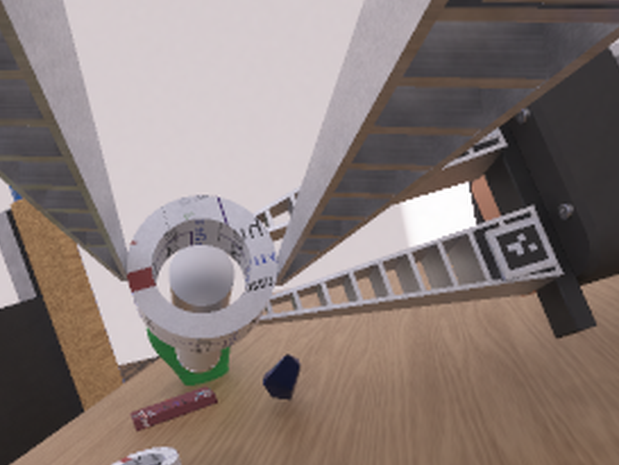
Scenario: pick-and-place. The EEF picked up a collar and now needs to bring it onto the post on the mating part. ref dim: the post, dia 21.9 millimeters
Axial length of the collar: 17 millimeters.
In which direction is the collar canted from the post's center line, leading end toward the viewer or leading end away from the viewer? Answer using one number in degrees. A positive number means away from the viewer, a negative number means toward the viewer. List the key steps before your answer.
If it were straight, the collar would be seen about 19° from end-on
It's seen about 20° from end-on
Its rear end leans 20 - 19 = 1° away from the viewer, so its leading end points toward the viewer
Answer: -1
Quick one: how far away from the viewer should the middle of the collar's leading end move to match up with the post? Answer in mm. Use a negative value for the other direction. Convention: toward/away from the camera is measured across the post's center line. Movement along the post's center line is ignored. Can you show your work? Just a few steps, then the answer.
Leading end at (200, 287), post at (201, 274)
Gap along the axis ≈ 18.8 mm
Pushed straight on, it lands at (200, 306)
Its miss has a component of 32.1 px toward the viewer
Scale that way ≈ 2.92 px/mm
Offset = 32.1 / 2.92 = 11.0 mm
Answer: 11.0
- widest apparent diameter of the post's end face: 66 px
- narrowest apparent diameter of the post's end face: 63 px
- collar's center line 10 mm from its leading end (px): (201, 274)
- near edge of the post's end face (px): (200, 306)
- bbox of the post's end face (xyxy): [168, 243, 234, 305]
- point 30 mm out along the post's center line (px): (203, 235)
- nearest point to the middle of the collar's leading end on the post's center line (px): (202, 251)
